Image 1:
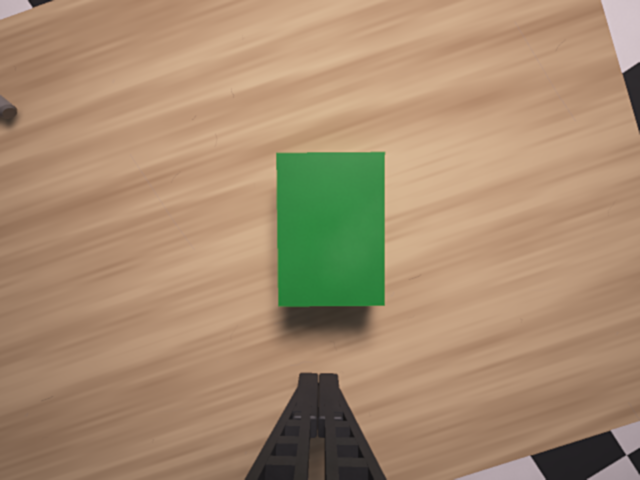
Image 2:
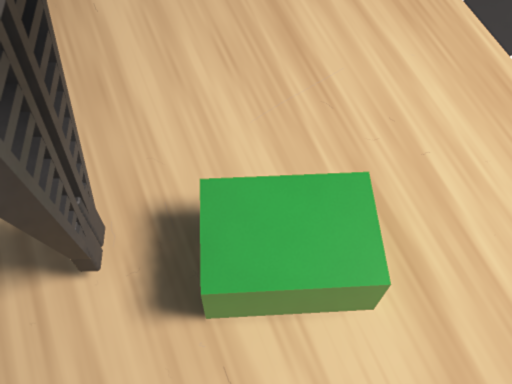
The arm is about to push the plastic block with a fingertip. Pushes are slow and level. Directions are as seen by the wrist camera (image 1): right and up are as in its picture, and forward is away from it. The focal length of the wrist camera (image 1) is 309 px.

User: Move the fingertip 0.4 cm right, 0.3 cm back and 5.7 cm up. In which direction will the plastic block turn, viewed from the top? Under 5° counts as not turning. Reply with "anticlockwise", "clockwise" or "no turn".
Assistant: no turn
